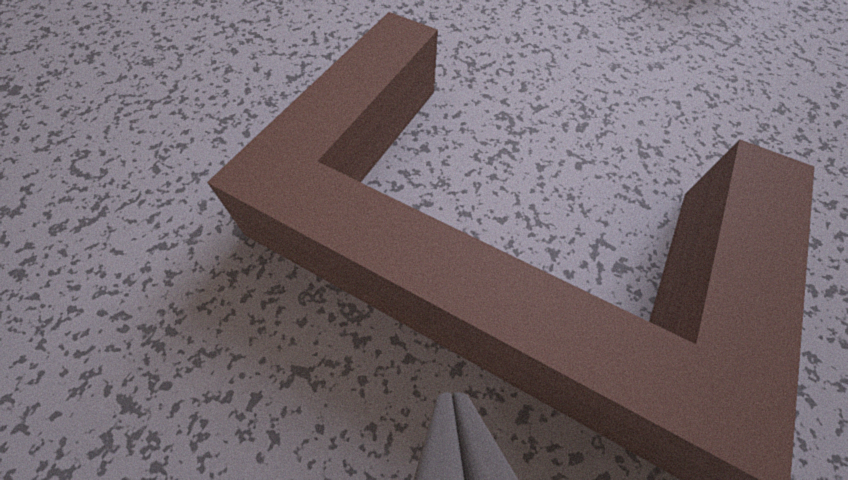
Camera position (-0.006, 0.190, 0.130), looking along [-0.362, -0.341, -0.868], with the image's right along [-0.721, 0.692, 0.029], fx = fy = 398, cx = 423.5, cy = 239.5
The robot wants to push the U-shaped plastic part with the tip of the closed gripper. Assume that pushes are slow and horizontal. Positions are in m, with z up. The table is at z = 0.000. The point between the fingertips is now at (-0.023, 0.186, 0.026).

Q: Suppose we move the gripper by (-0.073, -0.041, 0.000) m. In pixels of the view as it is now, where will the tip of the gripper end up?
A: (514, 156)

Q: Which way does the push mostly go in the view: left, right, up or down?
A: up

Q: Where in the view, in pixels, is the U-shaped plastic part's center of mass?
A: (495, 233)

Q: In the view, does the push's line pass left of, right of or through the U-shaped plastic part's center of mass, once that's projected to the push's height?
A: Through it

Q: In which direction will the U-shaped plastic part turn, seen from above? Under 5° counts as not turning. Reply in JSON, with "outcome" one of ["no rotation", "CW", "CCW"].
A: {"outcome": "no rotation"}
